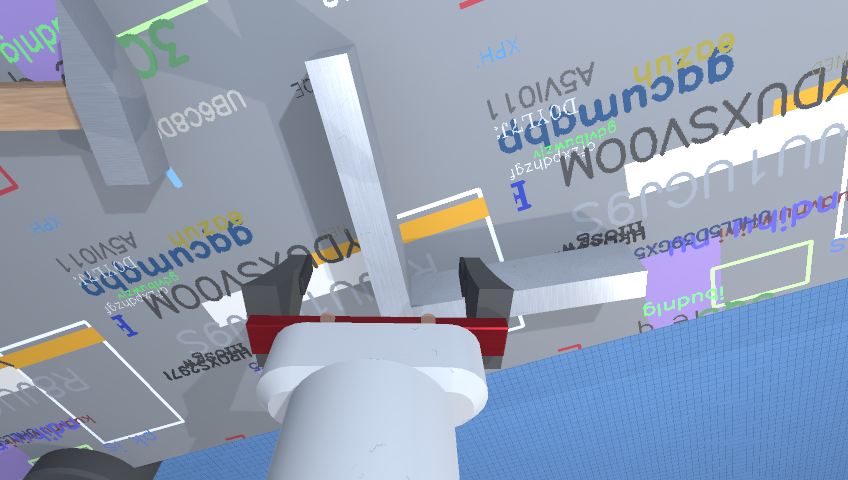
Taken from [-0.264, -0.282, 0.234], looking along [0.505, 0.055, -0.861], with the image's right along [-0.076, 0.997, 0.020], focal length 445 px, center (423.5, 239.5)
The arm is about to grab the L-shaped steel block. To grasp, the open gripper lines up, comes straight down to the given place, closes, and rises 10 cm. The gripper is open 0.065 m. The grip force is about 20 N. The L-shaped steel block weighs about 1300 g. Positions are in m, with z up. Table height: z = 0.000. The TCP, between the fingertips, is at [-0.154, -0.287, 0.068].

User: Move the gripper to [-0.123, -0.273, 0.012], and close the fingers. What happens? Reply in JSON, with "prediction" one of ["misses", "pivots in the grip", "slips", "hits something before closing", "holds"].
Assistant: {"prediction": "pivots in the grip"}

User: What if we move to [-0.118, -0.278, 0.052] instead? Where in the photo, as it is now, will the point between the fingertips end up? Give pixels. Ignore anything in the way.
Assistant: [402, 305]
